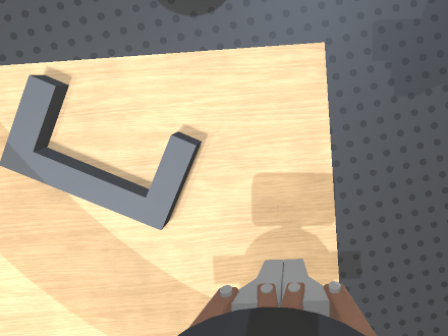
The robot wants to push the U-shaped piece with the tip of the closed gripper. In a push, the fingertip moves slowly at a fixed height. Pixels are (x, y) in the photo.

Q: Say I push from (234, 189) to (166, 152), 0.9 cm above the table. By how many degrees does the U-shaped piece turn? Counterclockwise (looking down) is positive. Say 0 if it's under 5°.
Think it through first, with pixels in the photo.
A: In the photo, it goes mostly left.
The center of mass is at (98, 164).
The push's line passes above the center of mass.
Pushing left, above the center of mass, turns it counterclockwise.
Answer: 11
